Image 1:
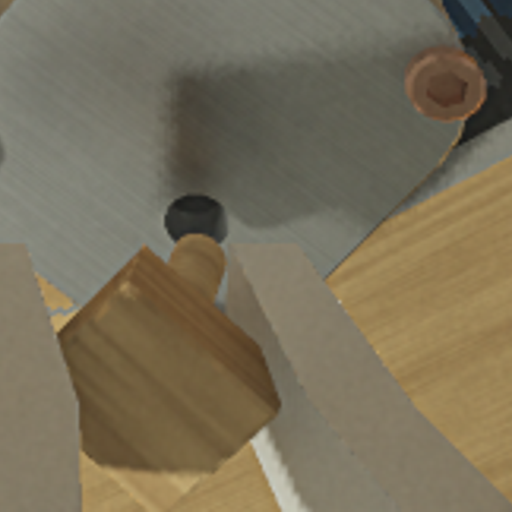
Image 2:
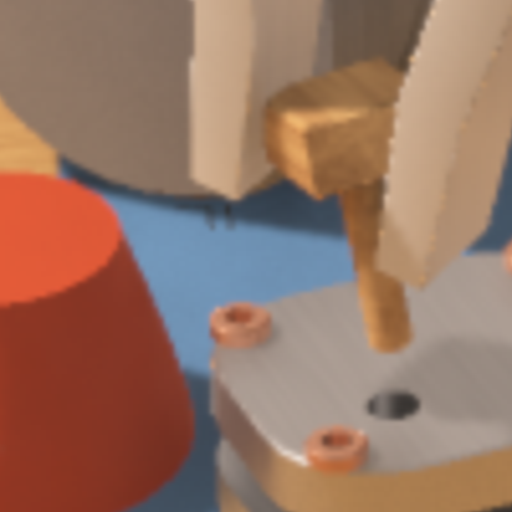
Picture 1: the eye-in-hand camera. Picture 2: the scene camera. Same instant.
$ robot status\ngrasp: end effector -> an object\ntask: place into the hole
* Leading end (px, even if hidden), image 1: (200, 255)
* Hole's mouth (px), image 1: (196, 222)
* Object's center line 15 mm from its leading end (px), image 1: (173, 326)
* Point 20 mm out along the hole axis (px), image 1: (210, 332)
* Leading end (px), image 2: (392, 346)
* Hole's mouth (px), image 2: (393, 405)
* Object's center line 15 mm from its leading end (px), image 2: (367, 218)
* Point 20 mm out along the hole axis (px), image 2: (387, 245)
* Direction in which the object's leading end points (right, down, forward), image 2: [0.16, 0.90, 0.41]
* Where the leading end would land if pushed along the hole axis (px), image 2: (394, 403)
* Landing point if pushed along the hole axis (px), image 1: (196, 218)
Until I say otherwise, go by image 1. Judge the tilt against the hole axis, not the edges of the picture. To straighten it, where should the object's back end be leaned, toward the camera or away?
It should be leaned away from the camera.
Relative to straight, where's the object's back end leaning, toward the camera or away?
It's leaning toward the camera.
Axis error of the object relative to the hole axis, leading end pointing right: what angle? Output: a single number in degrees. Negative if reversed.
12
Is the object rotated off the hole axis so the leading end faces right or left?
Right
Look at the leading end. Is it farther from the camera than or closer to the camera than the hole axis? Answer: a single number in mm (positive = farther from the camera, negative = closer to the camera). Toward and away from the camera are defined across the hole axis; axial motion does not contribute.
-0.4
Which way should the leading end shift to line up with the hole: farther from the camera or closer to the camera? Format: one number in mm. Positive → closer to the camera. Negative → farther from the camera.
-0.4
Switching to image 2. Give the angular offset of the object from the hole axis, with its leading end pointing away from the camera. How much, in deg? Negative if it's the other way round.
-9
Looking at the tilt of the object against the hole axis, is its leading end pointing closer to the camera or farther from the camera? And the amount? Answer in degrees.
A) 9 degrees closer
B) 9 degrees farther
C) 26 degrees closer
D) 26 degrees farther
A
